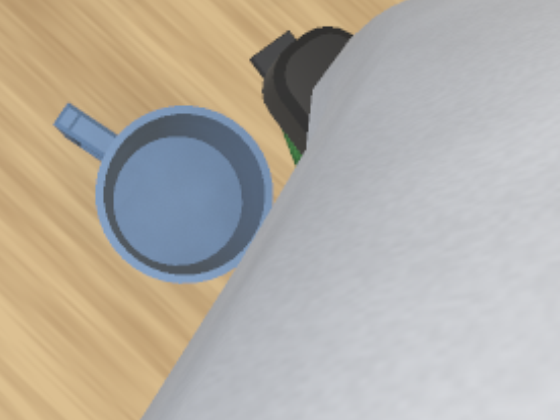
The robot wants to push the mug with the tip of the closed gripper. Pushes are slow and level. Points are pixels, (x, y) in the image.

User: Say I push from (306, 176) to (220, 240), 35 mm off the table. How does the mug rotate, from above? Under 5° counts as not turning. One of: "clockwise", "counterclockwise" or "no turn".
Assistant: clockwise
